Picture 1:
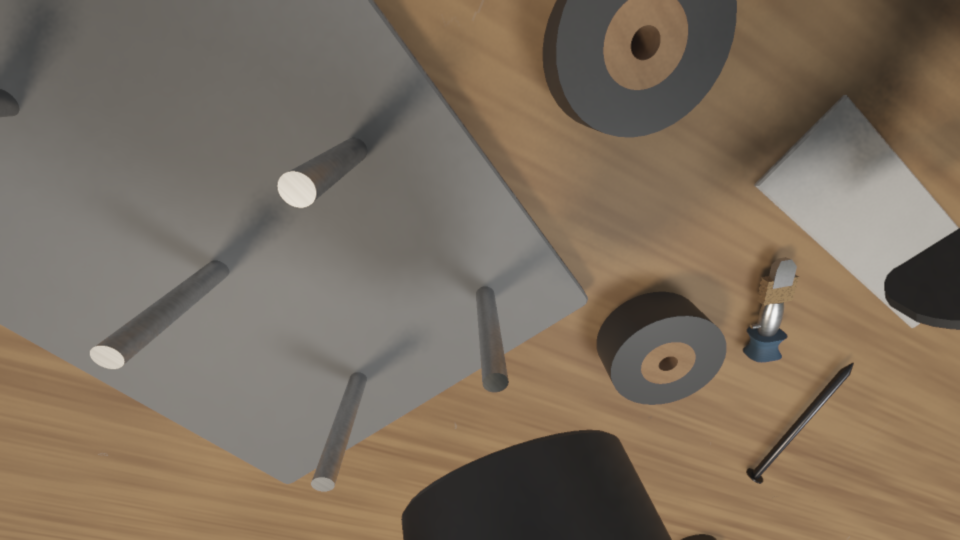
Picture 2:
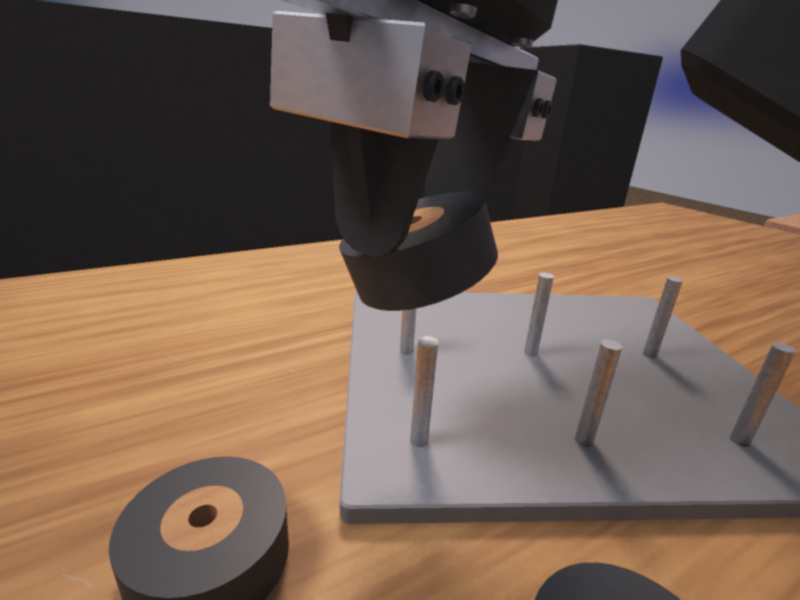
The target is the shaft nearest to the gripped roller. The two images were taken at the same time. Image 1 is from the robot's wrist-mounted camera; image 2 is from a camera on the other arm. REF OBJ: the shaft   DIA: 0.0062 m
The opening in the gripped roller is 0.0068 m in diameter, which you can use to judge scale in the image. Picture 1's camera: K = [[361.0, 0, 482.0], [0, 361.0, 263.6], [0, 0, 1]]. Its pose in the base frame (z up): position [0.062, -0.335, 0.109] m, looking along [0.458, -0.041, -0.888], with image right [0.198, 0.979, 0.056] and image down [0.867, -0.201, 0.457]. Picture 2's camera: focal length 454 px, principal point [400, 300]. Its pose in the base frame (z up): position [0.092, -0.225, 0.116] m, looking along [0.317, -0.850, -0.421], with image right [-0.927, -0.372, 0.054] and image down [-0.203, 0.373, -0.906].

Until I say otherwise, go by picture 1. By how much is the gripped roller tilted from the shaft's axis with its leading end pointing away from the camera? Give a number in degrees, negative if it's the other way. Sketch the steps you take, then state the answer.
If it were straight, the gripped roller would be seen about 59° from end-on
It's seen about 78° from end-on
Its tail end leans 78 - 59 = 19° farther from the camera, so its leading end points closer to the camera
So: -19

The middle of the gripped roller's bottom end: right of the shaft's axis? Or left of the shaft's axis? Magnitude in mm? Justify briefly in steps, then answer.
Leading end at [514, 480], shaft at [495, 382]
Gap along the axis ≈ 22.2 mm
Pushed straight on, it lands at [501, 387]
Its miss has a component of 5.3 px right
Scale that way ≈ 4.25 px/mm
Offset = 5.3 / 4.25 = 1.2 mm
So: Right, 1.2 mm

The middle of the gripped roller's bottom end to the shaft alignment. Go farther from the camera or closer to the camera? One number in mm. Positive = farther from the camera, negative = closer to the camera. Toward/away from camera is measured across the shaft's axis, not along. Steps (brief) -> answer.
Picture 1: leading end at [514, 480], shaft at [495, 382]
Picture 2: leading end at [427, 273], shaft at [428, 341]
Let g be the gap along the axis, d the offset away from picture 1's camera, and s the offset to the right in picture 1
s ≈ 1.2 mm
In picture 1 it looks 17.1 mm out along the axis: 0.72 g + 0.7 d - 0.01 s = 17.1
In picture 2 it looks -2.0 mm across the axis (right is positive): -0.93 d - 0.36 s = -2.0
Solving: g = 22.1 mm, d = 1.7 mm
So: -1.7

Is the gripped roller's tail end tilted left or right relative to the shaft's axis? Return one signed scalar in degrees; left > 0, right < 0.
-11
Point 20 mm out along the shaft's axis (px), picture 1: [505, 463]
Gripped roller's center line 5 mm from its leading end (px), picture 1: [523, 511]
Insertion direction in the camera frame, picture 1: [-0.06, -0.46, 0.89]
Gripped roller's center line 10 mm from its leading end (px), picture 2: [416, 241]
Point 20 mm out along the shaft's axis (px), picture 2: [433, 280]
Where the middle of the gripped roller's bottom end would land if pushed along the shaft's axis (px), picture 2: [421, 341]

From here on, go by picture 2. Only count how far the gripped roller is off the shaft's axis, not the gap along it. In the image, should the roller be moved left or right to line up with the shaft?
Right

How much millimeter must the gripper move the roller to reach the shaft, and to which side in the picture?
2.0 mm to the right

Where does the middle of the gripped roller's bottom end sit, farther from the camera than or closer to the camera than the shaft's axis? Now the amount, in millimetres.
Closer, 0.6 mm
